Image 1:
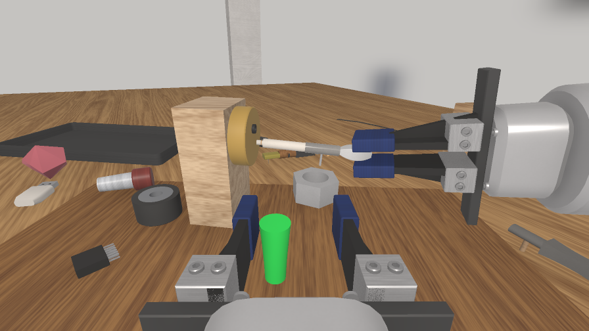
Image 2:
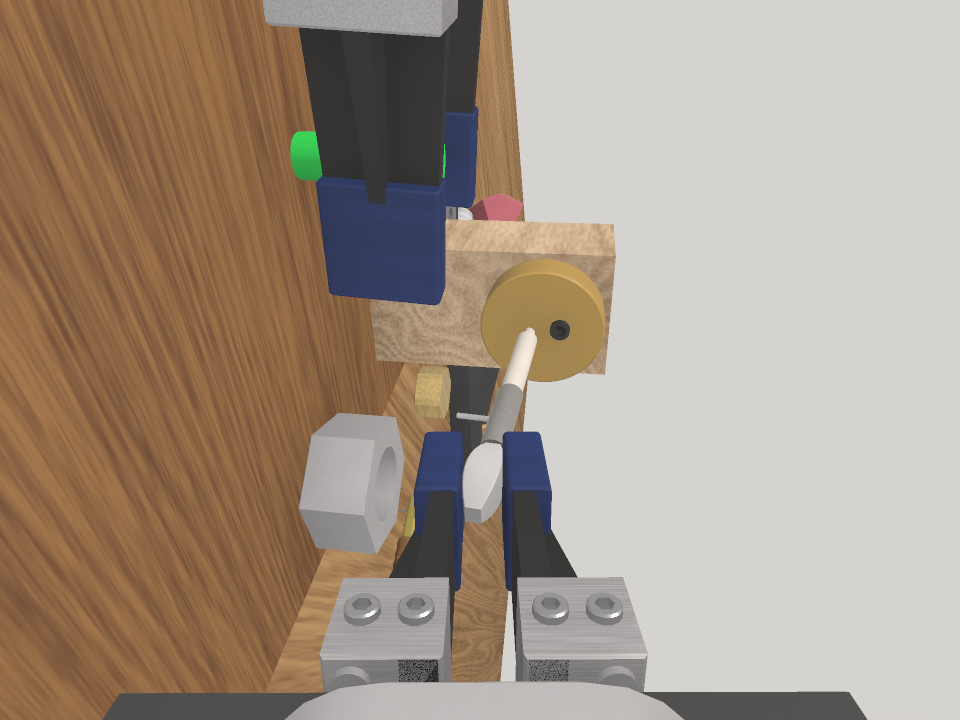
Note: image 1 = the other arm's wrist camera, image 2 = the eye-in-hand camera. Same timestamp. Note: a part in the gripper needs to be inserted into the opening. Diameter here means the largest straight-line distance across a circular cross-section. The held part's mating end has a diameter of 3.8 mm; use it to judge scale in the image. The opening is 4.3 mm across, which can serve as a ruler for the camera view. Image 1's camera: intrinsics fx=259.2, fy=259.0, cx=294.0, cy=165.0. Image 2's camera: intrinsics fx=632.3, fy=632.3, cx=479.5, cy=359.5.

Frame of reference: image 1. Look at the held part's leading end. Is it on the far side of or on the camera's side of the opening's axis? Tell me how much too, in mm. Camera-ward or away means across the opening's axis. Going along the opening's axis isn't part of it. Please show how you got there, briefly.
Image 1: tip at x=256, y=142, opening at x=255, y=128
Image 2: tip at x=529, y=332, opening at x=559, y=331
Let g be the gap along the axis, d the offset away from image 1's camera, and s the offset downward in image 1
s ≈ 9.7 mm
In image 1 it looks 1.2 mm out along the axis: 0.97 g + 0.25 d - 0.01 s = 1.2
In image 2 it looks 1.2 mm out along the axis: 0.46 g + 0.86 d - 0.22 s = 1.2
Solving: g = 0.4 mm, d = 3.7 mm
Answer: far side, 3.7 mm
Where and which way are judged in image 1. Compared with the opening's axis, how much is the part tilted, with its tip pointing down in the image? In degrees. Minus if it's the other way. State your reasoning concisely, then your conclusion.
Tip at x=256, y=142
50 mm back along its center line: x=323, y=149
If it were straight, that would be at x=323, y=146
The difference has a component of 3.1 px down in the image
At about 1.35 px/mm, that's 3.1 / 1.35 = 2.3 mm
Its back end leans asin(2.3 / 50) = 3° that way, so its tip points up in the image
Answer: -3
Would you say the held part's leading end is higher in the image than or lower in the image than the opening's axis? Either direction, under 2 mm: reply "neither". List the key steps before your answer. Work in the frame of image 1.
Tip at x=256, y=142, opening at x=255, y=128
Gap along the axis ≈ 0.3 mm
Pushed straight in, it lands at x=256, y=142
Its miss has a component of 13.1 px down in the image
Scale that way ≈ 1.36 px/mm
Offset = 13.1 / 1.36 = 9.6 mm
Answer: lower
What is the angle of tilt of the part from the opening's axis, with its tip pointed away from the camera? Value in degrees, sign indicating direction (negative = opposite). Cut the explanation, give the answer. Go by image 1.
-5
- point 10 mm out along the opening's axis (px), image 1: x=269, y=129
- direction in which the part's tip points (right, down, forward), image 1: [-0.99, -0.11, 0.01]
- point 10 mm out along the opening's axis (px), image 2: x=558, y=345
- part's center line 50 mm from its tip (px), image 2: x=501, y=421
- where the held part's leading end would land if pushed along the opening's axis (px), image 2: x=529, y=331
